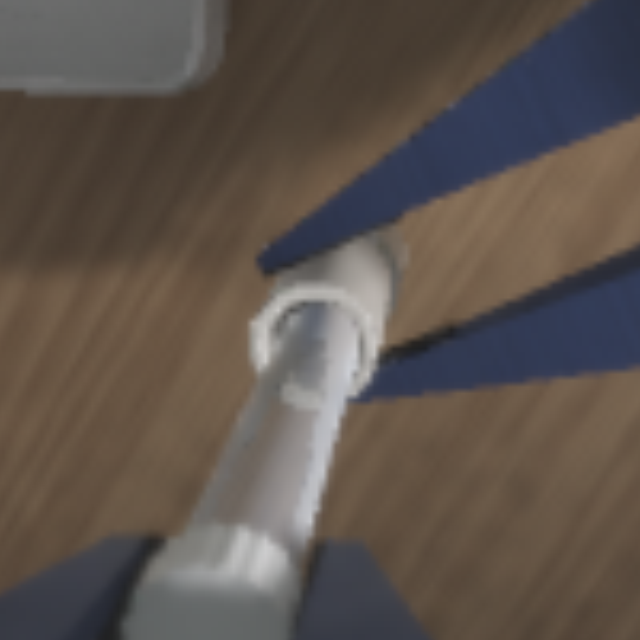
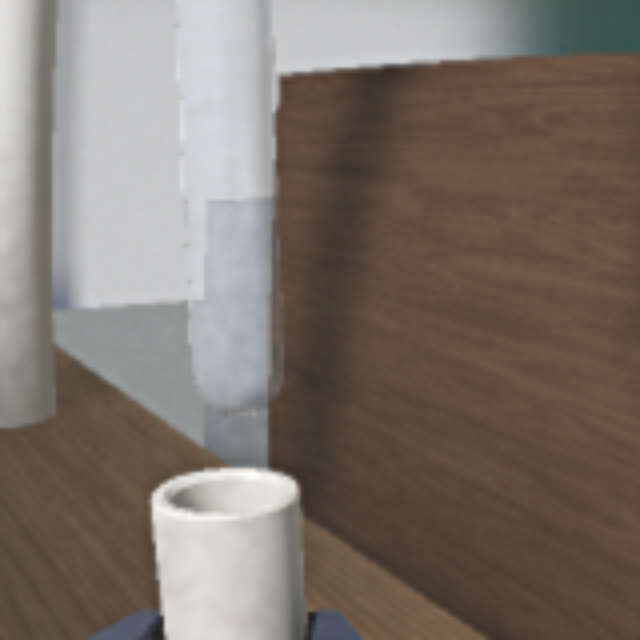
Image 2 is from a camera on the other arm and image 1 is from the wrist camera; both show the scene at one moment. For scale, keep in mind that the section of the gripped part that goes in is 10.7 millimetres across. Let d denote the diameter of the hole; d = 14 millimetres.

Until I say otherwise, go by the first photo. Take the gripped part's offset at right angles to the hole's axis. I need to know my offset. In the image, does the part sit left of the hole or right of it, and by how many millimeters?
Right of it, 2.7 mm
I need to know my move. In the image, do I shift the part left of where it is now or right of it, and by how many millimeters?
Left of it, 2.7 mm
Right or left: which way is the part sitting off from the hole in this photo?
right
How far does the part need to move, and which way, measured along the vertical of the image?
4.7 mm toward the bottom
